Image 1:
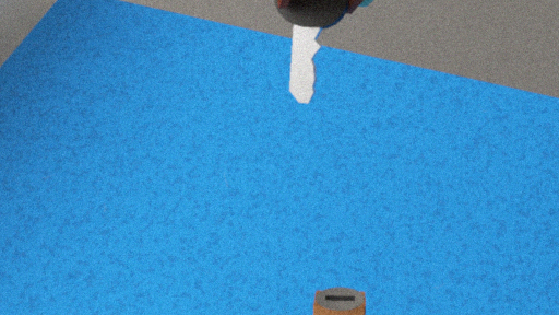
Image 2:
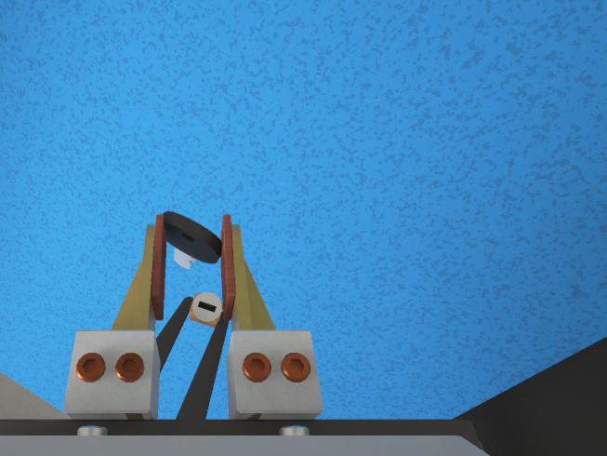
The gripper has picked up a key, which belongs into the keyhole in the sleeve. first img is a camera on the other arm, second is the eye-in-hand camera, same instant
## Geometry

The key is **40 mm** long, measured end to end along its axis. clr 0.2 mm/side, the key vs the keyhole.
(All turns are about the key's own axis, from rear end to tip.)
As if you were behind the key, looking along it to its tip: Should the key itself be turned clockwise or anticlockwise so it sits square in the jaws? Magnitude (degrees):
29 degrees anticlockwise
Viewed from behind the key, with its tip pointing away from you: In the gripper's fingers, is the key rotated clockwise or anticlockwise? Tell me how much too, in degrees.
29 degrees clockwise
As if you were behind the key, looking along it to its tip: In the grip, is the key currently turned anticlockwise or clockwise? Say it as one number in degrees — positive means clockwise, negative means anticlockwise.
29
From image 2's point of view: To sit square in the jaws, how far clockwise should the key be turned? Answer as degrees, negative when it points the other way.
-29
